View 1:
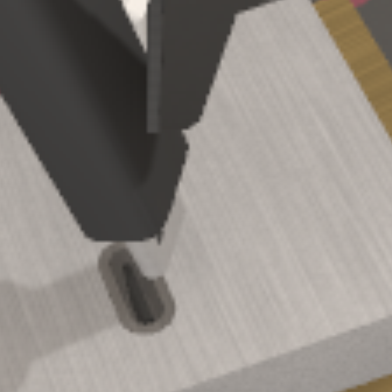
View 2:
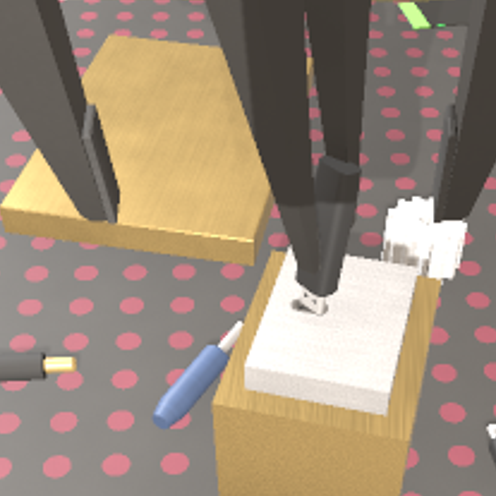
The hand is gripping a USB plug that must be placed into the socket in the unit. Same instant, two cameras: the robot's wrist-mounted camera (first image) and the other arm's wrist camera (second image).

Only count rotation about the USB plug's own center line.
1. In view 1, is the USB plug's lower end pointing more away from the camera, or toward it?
away

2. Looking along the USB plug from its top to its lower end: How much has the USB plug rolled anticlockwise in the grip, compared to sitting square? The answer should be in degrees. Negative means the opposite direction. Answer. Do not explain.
-16.3
